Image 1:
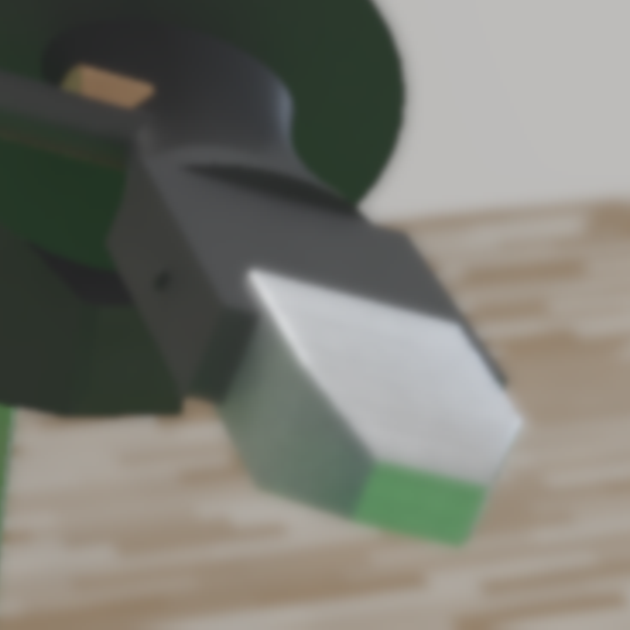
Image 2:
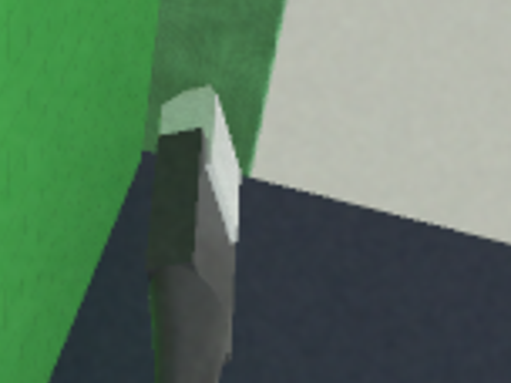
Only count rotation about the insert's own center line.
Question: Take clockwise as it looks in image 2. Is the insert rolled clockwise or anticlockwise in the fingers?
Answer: anticlockwise
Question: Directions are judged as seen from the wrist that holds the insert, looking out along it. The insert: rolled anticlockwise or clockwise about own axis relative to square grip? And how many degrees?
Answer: anticlockwise, 16°
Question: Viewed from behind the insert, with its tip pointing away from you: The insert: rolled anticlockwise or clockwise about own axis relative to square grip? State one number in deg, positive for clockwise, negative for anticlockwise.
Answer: -16
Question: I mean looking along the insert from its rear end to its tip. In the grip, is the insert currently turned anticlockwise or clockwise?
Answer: anticlockwise
